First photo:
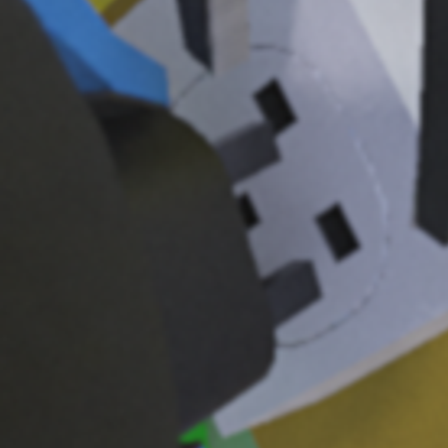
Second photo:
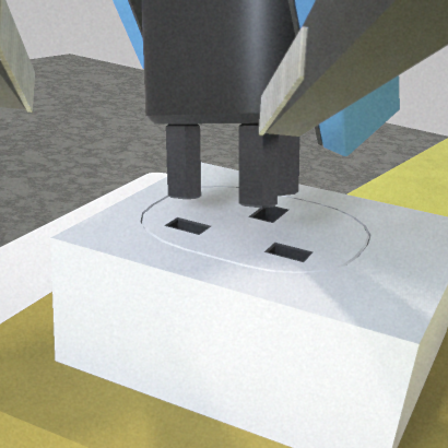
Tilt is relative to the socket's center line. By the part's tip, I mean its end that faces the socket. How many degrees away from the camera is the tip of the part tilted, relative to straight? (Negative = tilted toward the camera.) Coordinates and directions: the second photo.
-13°
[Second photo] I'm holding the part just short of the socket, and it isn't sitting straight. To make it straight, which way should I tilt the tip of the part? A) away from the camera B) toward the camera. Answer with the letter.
A
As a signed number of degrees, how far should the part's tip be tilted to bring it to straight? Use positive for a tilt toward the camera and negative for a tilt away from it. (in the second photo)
-13°
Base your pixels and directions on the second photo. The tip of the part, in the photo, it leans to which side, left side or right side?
right
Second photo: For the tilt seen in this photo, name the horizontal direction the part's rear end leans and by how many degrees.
Left, 6°
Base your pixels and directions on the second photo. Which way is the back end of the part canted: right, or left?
It's canted left.
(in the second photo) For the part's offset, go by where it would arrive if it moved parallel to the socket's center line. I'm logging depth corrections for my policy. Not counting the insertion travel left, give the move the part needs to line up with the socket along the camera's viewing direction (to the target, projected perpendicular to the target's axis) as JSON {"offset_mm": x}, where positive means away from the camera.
{"offset_mm": -1.2}
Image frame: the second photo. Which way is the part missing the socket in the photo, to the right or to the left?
It's missing it to the left.
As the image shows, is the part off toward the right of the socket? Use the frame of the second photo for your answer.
No
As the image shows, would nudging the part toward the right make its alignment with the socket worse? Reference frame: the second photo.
No
